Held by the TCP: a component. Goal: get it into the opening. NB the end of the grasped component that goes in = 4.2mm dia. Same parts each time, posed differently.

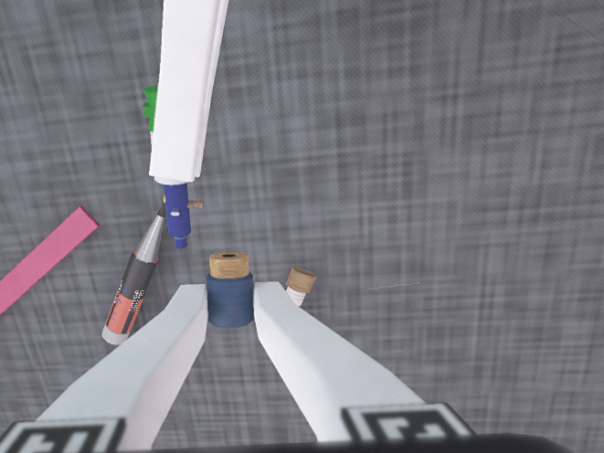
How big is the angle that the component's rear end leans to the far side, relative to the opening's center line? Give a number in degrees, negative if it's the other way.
-19
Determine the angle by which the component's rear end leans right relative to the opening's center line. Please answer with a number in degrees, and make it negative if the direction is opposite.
-1
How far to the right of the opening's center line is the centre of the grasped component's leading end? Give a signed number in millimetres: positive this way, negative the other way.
-16.4
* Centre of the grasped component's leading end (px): [181, 245]
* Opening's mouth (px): [229, 255]
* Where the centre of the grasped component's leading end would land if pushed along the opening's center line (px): [181, 256]
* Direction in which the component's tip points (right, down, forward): [0.01, 0.86, 0.52]

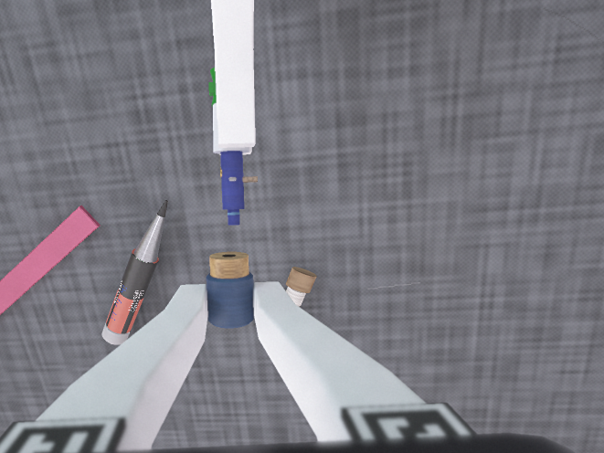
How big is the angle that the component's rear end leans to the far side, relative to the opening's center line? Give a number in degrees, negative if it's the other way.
5
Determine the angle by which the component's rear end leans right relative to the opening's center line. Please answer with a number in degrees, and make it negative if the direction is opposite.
0
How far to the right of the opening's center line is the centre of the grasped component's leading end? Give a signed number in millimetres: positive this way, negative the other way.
2.1
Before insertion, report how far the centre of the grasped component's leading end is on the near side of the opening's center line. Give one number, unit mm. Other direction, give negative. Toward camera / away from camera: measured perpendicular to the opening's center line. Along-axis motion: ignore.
-2.8
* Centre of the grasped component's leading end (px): [234, 224]
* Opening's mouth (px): [229, 255]
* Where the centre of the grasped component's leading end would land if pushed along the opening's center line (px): [234, 253]
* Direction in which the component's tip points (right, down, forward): [0.03, 0.99, 0.12]

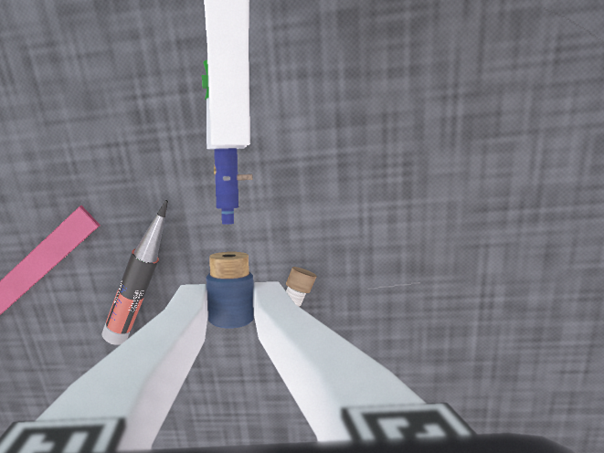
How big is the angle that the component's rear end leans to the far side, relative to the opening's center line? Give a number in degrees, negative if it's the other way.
0
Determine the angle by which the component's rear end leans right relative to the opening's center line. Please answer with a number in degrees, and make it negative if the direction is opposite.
0
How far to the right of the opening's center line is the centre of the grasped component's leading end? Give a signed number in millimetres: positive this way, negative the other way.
0.0
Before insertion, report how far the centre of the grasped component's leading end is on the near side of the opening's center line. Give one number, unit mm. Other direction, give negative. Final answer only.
0.0
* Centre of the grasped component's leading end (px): [228, 223]
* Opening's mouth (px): [229, 255]
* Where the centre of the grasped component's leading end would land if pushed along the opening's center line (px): [229, 255]
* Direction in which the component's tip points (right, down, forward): [0.02, 0.98, 0.21]

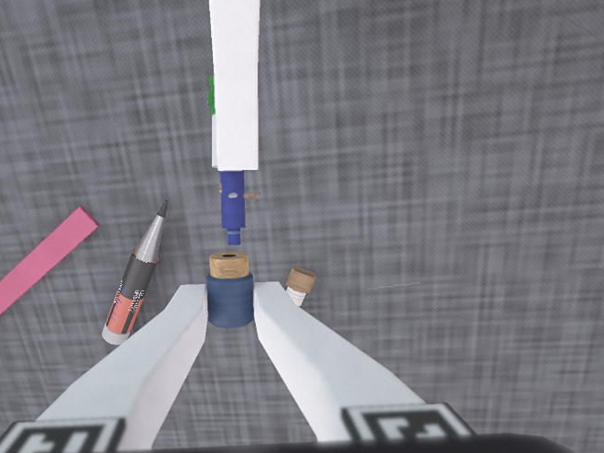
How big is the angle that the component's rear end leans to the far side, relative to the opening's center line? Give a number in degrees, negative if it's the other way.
7
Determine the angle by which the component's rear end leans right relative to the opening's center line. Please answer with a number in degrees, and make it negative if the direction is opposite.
0
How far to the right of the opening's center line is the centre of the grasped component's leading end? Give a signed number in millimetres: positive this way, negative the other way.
1.8
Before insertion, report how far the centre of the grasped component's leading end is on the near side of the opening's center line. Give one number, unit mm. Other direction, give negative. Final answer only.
10.6
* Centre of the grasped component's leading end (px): [234, 244]
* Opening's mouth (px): [229, 255]
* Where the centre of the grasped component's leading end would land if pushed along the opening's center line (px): [234, 262]
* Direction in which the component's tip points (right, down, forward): [0.03, 1.00, 0.09]

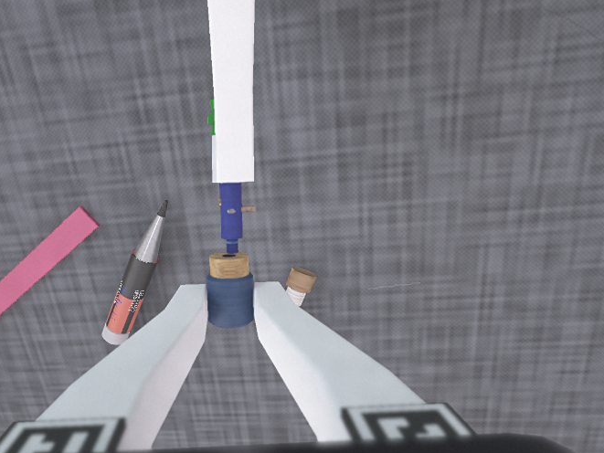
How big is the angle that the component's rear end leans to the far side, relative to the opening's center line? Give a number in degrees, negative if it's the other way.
0
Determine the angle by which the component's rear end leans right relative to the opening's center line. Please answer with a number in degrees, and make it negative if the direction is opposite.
0
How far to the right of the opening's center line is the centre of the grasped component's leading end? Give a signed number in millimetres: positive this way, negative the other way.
1.2
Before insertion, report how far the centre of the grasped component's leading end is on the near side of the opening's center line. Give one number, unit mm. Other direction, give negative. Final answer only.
-4.4
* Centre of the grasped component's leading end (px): [232, 252]
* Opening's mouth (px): [229, 255]
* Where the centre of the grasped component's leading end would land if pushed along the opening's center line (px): [232, 253]
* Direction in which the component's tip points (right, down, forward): [0.02, 0.98, 0.21]

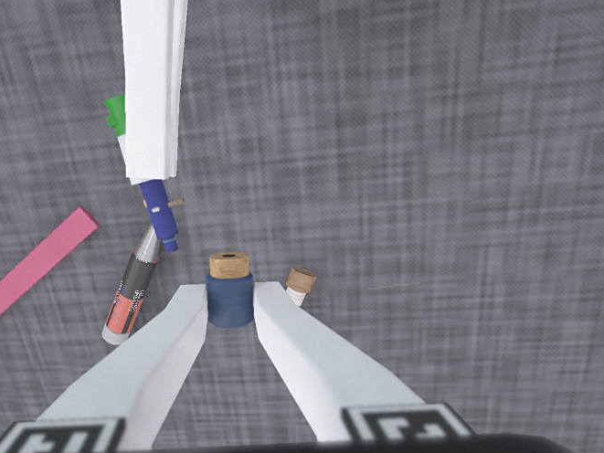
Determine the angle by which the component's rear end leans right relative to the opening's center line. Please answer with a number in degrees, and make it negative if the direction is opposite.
-14
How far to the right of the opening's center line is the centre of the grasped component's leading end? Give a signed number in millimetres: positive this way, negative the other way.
-19.3
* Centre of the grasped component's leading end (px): [172, 250]
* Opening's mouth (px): [229, 255]
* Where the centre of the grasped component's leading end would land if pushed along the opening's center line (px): [173, 257]
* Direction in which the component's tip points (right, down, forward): [0.27, 0.94, 0.22]

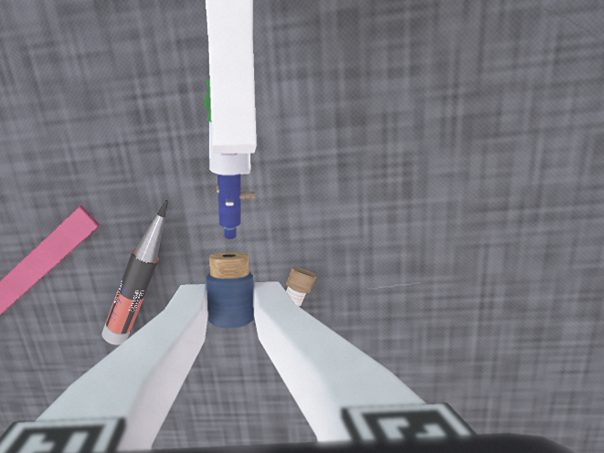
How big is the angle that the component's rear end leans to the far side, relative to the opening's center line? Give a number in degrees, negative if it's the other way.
-19
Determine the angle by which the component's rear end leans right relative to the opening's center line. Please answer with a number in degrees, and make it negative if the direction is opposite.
1
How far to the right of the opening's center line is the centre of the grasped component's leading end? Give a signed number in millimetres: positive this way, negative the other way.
0.6
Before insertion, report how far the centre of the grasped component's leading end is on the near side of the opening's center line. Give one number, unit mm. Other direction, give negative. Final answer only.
-3.0
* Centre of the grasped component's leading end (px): [230, 236]
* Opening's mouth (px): [229, 255]
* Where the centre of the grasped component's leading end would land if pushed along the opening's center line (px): [230, 253]
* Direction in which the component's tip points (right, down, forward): [0.00, 0.86, 0.51]

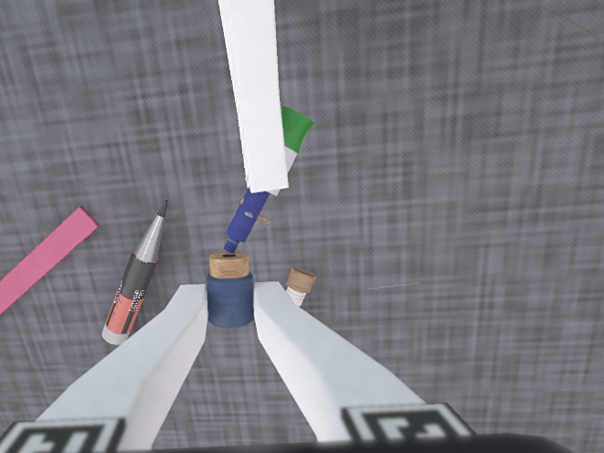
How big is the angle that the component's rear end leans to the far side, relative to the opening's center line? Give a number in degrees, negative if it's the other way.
-2
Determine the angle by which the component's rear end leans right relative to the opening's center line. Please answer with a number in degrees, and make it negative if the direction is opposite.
28
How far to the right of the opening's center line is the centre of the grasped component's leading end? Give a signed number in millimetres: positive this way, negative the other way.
-0.1
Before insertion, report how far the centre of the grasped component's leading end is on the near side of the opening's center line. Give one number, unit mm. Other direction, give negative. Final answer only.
-3.4
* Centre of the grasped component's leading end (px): [228, 250]
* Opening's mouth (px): [229, 255]
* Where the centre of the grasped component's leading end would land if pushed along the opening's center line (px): [228, 253]
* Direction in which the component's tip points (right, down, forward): [-0.45, 0.87, 0.20]
